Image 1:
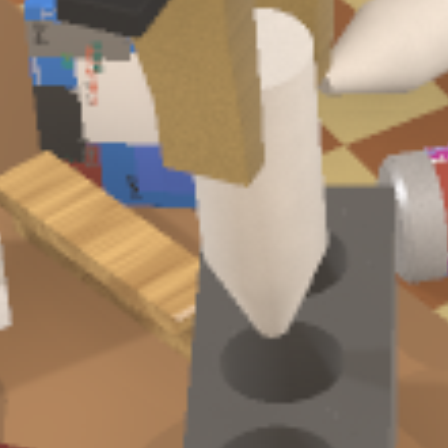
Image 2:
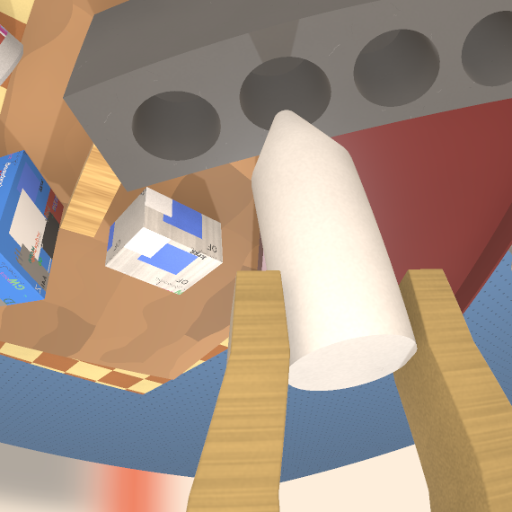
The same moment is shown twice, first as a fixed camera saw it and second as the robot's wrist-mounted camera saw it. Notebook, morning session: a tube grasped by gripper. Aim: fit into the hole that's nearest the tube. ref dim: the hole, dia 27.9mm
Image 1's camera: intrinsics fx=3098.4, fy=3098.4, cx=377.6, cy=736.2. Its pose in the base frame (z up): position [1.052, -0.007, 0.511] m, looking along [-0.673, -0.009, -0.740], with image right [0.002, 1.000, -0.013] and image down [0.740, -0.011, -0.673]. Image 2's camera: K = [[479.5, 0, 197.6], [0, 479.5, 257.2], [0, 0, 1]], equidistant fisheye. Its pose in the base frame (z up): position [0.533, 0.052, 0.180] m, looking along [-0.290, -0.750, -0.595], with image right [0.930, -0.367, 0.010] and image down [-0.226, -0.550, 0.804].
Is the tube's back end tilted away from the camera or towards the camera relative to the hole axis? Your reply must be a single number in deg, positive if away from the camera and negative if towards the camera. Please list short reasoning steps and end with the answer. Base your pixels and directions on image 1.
Tip at (272, 326)
30 mm back along its center line: (262, 222)
If it were straight, that would be at (267, 217)
The difference has a component of 4.0 px towards the camera
At about 2.95 px/mm, that's 4.0 / 2.95 = 1.4 mm
Its back end leans asin(1.4 / 30) = 3° that way, so its tip points away from the camera
Answer: -3

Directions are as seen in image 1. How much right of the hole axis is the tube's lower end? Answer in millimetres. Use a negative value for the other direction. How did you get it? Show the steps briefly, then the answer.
Tip at (272, 326), hole at (282, 361)
Gap along the axis ≈ 8.4 mm
Pushed straight in, it lands at (274, 355)
Its miss has a component of 7.7 px left
Scale that way ≈ 4.52 px/mm
Offset = 7.7 / 4.52 = 1.7 mm
Answer: -1.7

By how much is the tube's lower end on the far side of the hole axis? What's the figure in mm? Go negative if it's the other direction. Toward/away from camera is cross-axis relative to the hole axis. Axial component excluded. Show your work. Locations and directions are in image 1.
Image 1: tip at (272, 326), hole at (282, 361)
Image 2: tip at (285, 119), hole at (285, 96)
Let g be the gap along the axis, d the offset away from image 1's camera, and s the offset to the right in image 1
s ≈ -1.7 mm
In image 1 it looks 7.6 mm out along the axis: 0.76 g + 0.65 d = 7.6
In image 2 it looks -1.8 mm across the axis (right is positive): -0.99 d - 0.1 s = -1.8
Solving: g = 8.3 mm, d = 2.0 mm
Answer: 2.0

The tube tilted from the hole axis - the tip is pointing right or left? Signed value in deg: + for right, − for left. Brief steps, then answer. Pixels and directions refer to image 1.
Tip at (272, 326)
30 mm back along its center line: (262, 222)
If it were straight, that would be at (267, 217)
The difference has a component of 4.6 px left
At about 4.71 px/mm, that's 4.6 / 4.71 = 1.0 mm
Its back end leans asin(1.0 / 30) = 2° that way, so its tip points right
Answer: 2
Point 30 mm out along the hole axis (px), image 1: (277, 254)
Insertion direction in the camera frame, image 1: [0.01, 0.67, 0.74]
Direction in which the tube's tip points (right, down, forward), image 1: [0.04, 0.64, 0.77]
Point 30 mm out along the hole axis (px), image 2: (302, 163)
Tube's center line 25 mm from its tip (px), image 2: (303, 179)
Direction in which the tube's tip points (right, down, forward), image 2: [-0.06, -0.81, 0.58]
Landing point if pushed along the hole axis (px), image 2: (281, 102)

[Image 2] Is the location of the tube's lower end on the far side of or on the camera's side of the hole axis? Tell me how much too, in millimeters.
1.9 mm to the far side

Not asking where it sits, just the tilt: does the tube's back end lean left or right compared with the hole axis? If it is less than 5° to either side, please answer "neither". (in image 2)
neither
